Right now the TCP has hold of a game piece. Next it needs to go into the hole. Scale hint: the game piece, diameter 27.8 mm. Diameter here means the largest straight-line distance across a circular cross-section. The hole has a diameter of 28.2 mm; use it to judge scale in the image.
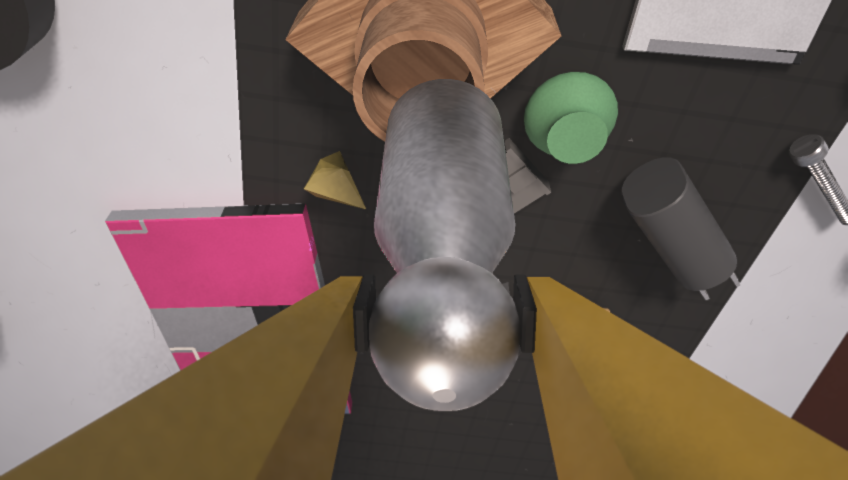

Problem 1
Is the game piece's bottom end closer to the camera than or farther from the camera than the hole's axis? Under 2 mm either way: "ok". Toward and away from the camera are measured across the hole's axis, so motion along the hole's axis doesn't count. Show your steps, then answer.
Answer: Leading end at (444, 130), hole at (418, 94)
Gap along the axis ≈ 9.0 mm
Pushed straight in, it lands at (444, 112)
Its miss has a component of 17.2 px farther from the camera
Scale that way ≈ 3.59 px/mm
Offset = 17.2 / 3.59 = 4.8 mm
So: farther
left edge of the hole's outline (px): (362, 92)
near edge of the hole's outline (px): (419, 39)
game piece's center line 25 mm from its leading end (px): (444, 191)
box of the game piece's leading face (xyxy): [389, 80, 499, 176]
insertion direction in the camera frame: [0.03, -0.65, 0.76]
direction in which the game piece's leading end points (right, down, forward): [0.03, -0.65, 0.76]
